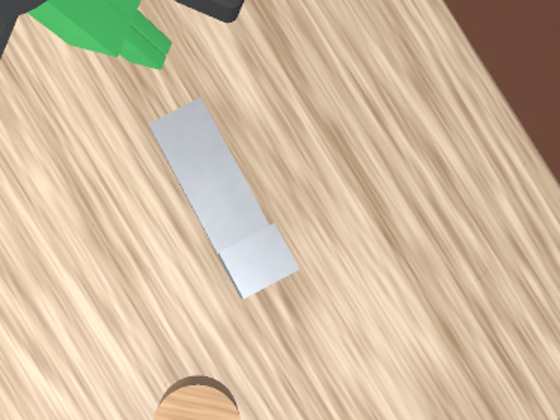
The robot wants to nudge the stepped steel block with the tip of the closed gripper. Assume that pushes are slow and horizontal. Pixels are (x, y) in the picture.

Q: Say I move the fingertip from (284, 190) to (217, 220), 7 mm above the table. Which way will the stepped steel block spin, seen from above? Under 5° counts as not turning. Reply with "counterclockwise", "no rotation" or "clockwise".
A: counterclockwise
